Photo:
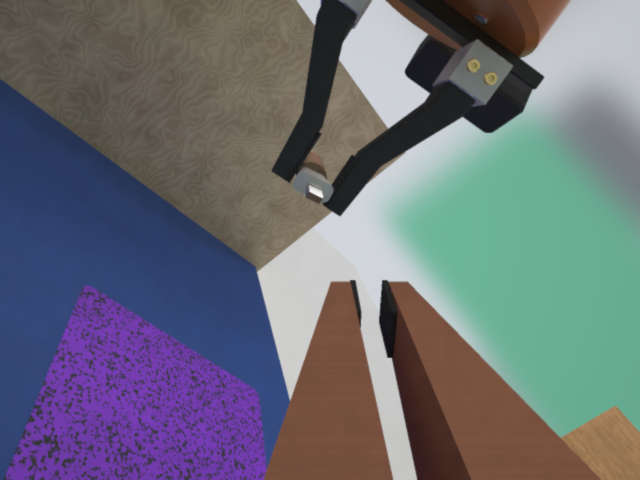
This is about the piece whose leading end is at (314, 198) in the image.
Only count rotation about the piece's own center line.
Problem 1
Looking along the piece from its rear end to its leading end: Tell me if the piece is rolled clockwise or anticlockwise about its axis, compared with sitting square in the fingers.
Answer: clockwise
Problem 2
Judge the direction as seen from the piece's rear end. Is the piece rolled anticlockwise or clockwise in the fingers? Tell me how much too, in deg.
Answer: clockwise, 6 degrees
